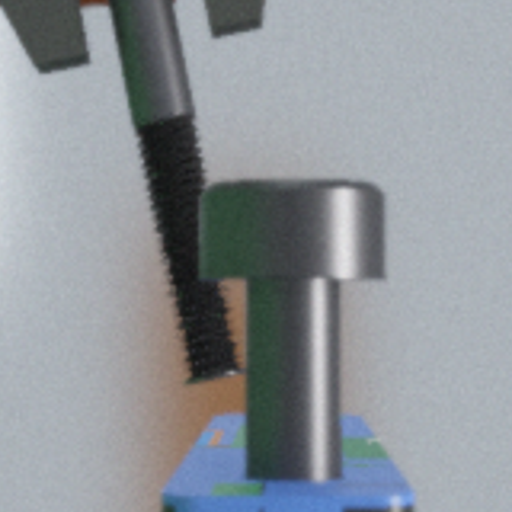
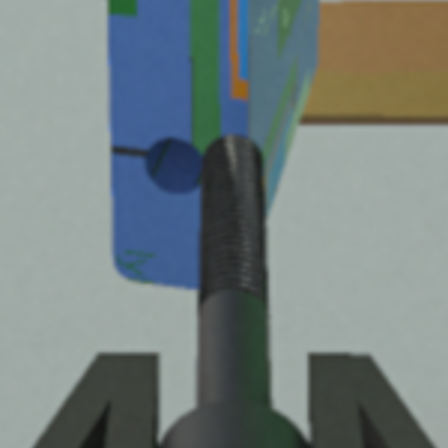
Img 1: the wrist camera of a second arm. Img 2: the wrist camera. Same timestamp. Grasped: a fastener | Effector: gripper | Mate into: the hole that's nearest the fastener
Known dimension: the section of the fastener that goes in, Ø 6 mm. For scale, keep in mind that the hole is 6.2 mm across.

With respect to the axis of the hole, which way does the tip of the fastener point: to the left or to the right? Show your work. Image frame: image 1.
Tip at [215, 379]
30 mm back along its center line: [149, 46]
If it were straight, that would be at [218, 38]
The difference has a component of 68.9 px to the left
At about 11.09 px/mm, that's 68.9 / 11.09 = 6.2 mm
Its tail end leans asin(6.2 / 30) = 12° that way, so its tip points to the right
So: right
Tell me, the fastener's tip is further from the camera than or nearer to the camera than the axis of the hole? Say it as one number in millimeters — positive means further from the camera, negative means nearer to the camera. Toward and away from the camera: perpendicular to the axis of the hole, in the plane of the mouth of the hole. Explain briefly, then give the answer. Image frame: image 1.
Image 1: tip at [215, 379], hole at [291, 423]
Image 2: tip at [232, 160], hole at [175, 166]
Let g be the gap along the axis, d the offset away from image 1's camera, and s the offset to the right in image 1
s ≈ -6.7 mm
In image 1 it looks 3.8 mm out along the axis: 1.0 g + 0.06 d = 3.8
In image 2 it looks -2.7 mm out along the axis: 0.56 g + 0.76 d + 0.32 s = -2.7
Solving: g = 4.0 mm, d = -3.7 mm
So: -3.7
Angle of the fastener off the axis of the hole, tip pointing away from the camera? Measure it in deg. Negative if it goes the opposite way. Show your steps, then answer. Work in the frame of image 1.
If it were straight, the fastener would be seen about 88° from end-on
It's seen about 89° from end-on
Its tail end leans 89 - 88 = 1° further from the camera, so its tip points nearer to the camera
So: -1
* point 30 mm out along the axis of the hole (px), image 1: [291, 88]
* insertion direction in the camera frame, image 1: [0.00, 0.98, -0.18]
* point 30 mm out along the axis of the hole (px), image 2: [86, 367]
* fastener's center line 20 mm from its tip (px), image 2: [233, 296]
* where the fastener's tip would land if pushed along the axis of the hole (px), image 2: [241, 138]
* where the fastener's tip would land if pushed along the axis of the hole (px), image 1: [215, 426]
